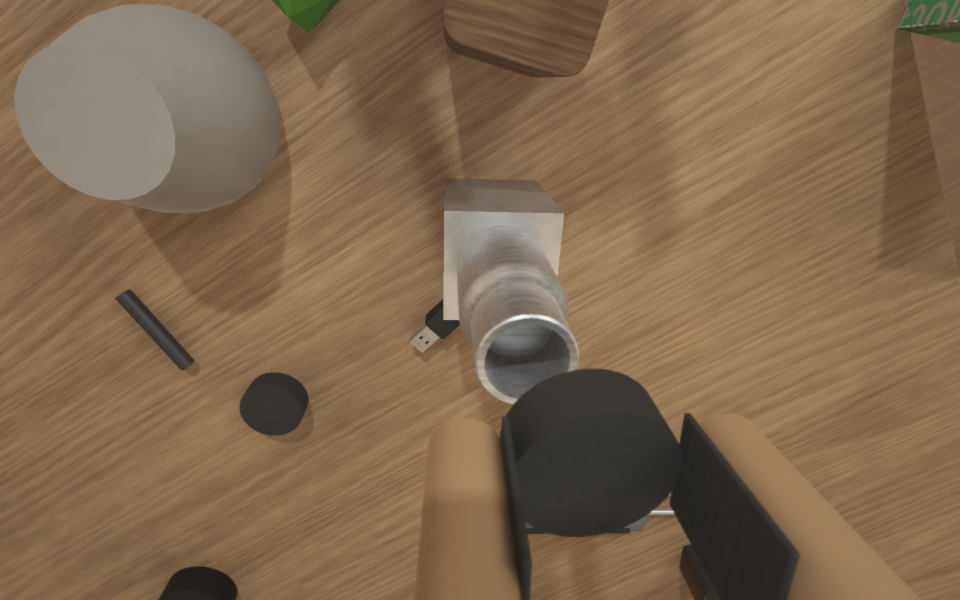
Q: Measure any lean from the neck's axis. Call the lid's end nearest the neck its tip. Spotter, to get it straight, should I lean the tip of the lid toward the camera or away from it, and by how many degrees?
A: Away from the camera, 6°
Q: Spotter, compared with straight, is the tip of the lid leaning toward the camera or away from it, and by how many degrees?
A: Toward the camera, 6°
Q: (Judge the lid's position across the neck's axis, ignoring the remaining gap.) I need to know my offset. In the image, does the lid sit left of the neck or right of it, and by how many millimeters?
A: Right of it, 5.3 mm
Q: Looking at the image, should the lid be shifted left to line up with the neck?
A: Yes
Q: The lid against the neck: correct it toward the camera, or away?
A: toward the camera
